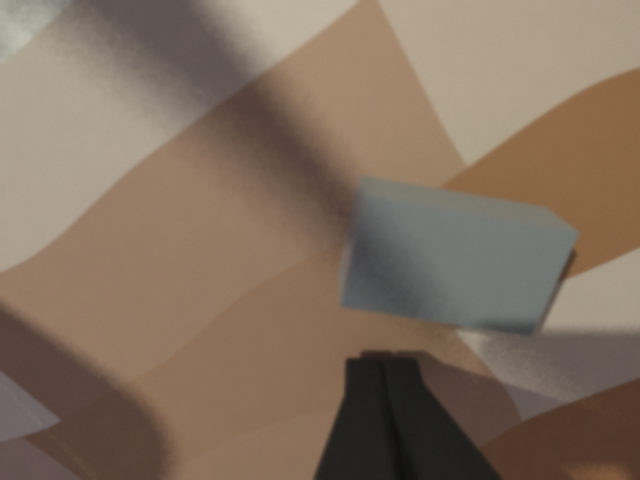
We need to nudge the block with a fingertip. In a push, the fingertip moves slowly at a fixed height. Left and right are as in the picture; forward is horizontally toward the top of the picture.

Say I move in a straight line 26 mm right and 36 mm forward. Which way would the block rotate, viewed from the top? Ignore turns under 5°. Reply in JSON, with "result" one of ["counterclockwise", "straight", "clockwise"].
{"result": "counterclockwise"}
